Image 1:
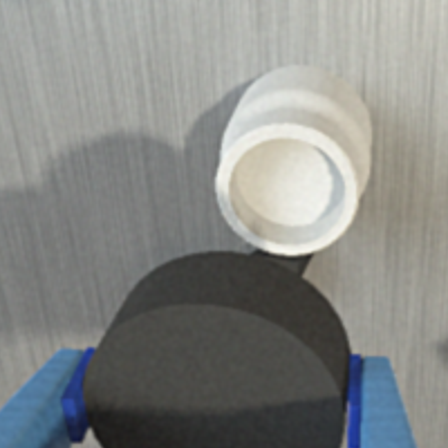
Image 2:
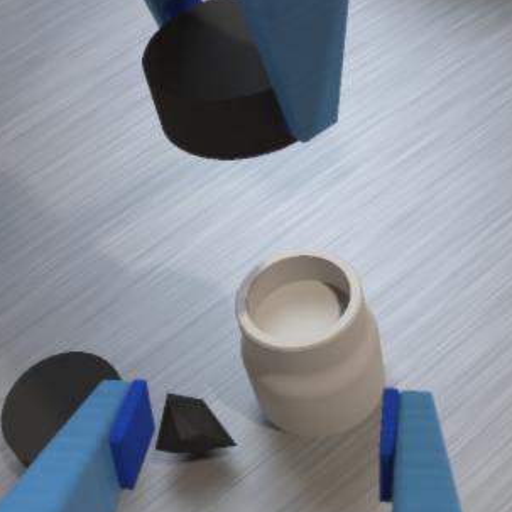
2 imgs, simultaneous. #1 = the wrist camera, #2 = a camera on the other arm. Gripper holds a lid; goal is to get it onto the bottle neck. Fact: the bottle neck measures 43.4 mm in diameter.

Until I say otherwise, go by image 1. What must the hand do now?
Shift the lid 3 mm right. Then guide it straight on.
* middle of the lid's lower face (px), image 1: (233, 354)
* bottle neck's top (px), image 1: (287, 193)
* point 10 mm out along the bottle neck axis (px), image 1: (283, 208)
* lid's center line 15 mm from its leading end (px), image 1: (218, 400)
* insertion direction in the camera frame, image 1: [0.05, -0.51, 0.86]
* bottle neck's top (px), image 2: (297, 296)
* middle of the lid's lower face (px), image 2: (248, 99)
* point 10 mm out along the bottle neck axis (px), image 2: (292, 276)
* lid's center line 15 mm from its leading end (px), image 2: (238, 55)
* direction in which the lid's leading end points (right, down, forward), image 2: [0.08, 0.65, 0.76]
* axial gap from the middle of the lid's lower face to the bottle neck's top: 82 mm
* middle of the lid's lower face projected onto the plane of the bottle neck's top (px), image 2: (296, 290)
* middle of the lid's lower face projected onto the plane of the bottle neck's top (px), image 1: (279, 189)
